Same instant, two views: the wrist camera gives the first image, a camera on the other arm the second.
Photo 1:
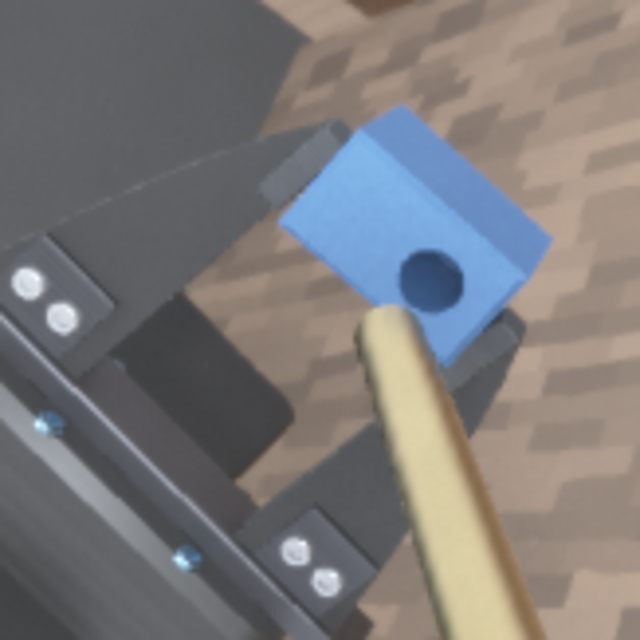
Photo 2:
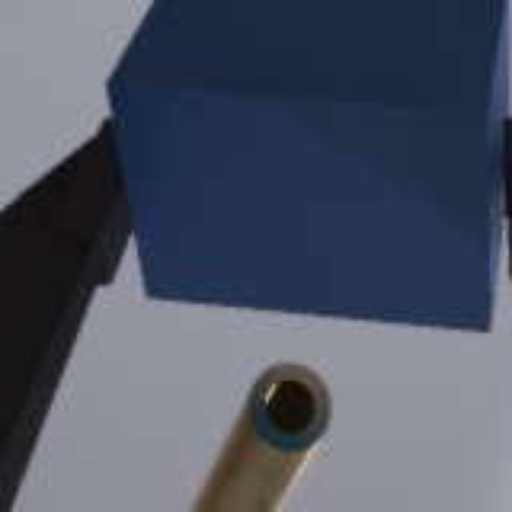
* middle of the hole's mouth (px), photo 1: (430, 282)
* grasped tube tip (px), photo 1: (389, 336)
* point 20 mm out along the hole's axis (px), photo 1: (401, 316)
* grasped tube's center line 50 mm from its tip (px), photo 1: (450, 512)
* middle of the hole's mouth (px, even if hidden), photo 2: (279, 241)
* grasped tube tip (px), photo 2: (290, 406)
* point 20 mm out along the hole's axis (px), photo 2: (294, 363)
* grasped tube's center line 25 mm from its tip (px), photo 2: (242, 490)
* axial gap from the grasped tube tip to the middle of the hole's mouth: 25.7 mm
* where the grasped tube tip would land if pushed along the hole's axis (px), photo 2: (271, 250)
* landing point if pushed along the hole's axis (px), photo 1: (428, 290)
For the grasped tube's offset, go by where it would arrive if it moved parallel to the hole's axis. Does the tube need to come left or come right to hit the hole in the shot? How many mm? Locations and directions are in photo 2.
Right, 1.0 mm
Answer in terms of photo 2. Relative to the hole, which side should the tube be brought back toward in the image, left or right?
Right
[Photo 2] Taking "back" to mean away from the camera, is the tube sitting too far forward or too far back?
too far forward
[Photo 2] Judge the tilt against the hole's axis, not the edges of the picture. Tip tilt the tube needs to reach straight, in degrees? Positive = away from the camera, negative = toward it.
+15.6°
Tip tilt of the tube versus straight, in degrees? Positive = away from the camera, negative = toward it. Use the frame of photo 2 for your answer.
-15.6°
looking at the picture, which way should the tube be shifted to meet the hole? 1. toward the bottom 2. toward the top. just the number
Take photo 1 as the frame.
2
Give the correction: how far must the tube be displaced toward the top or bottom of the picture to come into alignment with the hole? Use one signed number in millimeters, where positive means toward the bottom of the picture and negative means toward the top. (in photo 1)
-1.4 mm
